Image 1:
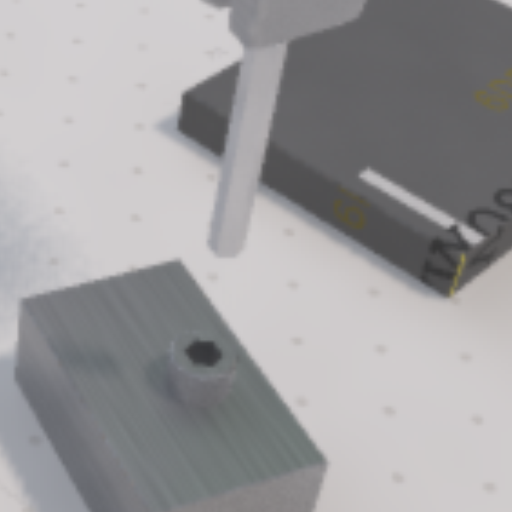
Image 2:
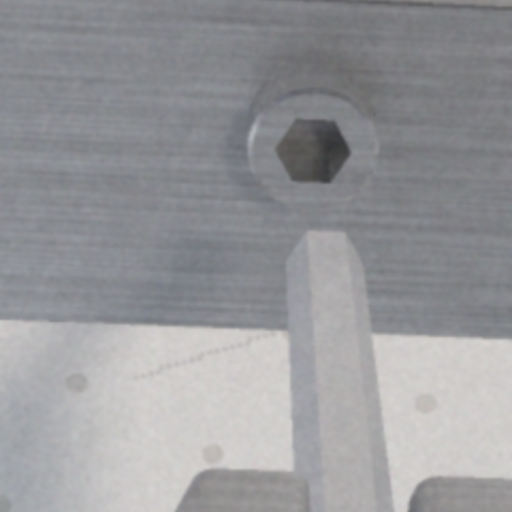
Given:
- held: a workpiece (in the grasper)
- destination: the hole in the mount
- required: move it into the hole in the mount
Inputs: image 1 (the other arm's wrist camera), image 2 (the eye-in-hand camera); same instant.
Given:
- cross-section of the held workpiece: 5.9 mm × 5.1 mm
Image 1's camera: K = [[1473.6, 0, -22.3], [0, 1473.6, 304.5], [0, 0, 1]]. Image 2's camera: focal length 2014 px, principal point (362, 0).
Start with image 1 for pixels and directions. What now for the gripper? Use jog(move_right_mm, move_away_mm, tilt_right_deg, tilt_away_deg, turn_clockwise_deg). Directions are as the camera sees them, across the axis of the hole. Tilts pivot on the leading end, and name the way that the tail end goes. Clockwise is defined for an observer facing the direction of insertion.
jog(-0.1, 0.2, 0, 0, 0)
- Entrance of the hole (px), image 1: (203, 353)
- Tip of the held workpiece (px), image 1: (225, 248)
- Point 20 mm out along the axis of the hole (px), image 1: (221, 265)
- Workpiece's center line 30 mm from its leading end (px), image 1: (256, 92)
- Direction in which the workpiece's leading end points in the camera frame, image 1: [-0.03, 0.72, 0.69]
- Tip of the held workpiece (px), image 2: (324, 260)
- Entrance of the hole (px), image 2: (313, 151)
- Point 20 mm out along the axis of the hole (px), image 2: (320, 240)
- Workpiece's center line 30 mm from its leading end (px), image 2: (340, 454)
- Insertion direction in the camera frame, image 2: [-0.05, -0.28, 0.96]
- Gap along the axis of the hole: 23.8 mm
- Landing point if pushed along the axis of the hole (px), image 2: (315, 151)
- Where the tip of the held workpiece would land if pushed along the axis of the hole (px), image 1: (204, 353)
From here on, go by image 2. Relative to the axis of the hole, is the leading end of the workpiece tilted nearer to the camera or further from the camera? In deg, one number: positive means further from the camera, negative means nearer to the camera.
0.0
